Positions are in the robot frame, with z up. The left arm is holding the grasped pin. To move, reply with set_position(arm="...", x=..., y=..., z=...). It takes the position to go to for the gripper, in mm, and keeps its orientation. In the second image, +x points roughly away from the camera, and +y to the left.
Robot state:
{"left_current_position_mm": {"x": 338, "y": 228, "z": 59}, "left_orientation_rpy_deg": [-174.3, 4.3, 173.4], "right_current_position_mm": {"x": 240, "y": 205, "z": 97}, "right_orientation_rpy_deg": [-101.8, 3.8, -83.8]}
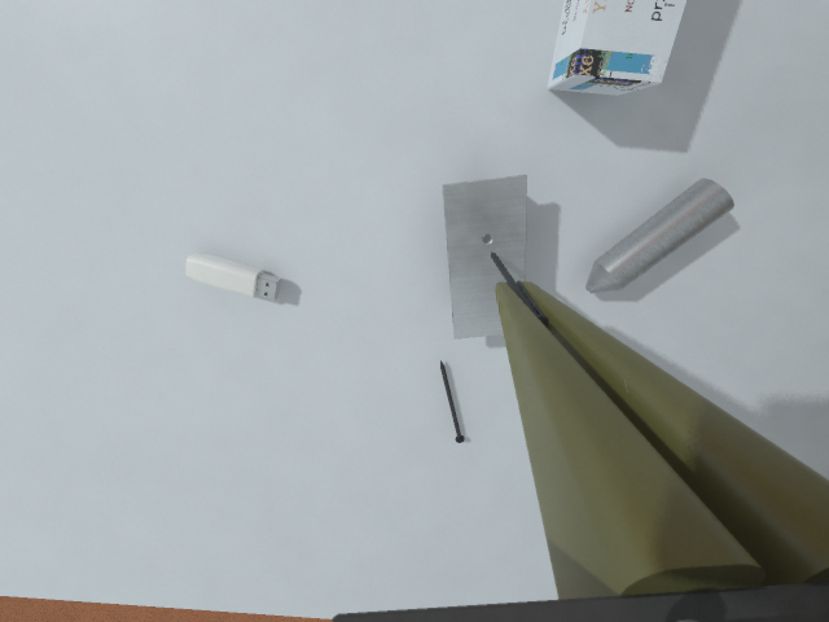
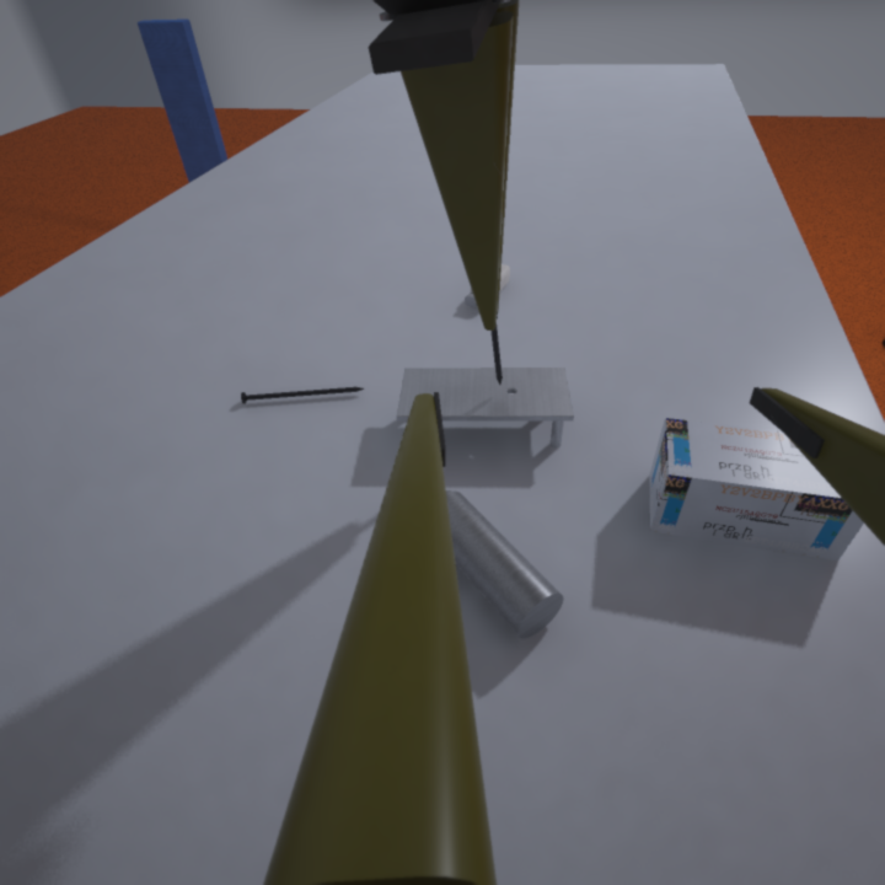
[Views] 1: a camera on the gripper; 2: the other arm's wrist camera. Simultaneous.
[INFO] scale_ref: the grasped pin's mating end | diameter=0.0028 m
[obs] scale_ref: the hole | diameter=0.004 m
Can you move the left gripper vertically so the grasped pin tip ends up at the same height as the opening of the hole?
set_position(arm="left", x=338, y=228, z=55)

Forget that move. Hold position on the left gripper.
set_position(arm="left", x=338, y=228, z=59)
